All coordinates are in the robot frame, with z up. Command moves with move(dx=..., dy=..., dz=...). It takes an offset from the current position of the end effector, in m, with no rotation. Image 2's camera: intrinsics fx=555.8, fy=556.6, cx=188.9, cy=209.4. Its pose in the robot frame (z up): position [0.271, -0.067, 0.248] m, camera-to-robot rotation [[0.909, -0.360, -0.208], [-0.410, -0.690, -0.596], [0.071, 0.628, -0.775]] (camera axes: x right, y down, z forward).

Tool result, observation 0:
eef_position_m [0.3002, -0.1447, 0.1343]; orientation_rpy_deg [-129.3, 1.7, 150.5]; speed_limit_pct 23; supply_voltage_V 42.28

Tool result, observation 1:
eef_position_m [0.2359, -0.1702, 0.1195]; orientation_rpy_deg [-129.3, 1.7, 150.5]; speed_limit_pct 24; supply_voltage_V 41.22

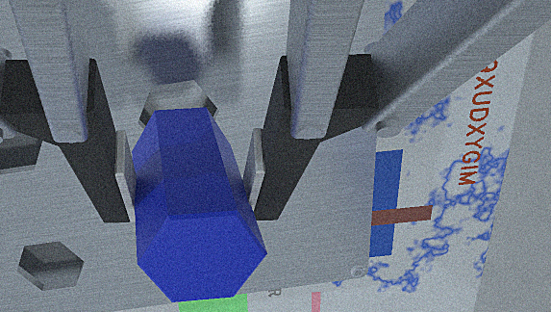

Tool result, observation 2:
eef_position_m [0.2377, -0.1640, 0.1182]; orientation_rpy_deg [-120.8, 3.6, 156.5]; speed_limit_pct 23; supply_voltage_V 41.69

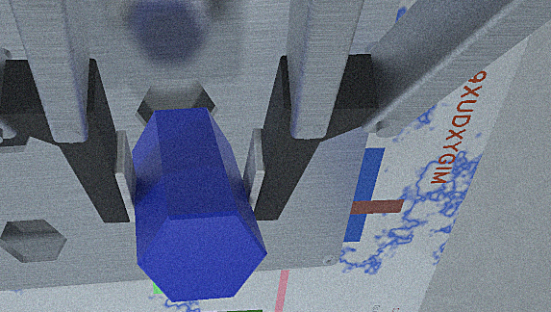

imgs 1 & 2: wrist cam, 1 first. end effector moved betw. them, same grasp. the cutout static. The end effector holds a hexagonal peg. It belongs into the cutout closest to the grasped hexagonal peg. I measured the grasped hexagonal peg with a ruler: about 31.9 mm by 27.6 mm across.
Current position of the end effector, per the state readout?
[0.2377, -0.1640, 0.1182]
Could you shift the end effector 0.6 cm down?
move(dx=0.0000, dy=0.0000, dz=-0.0060)
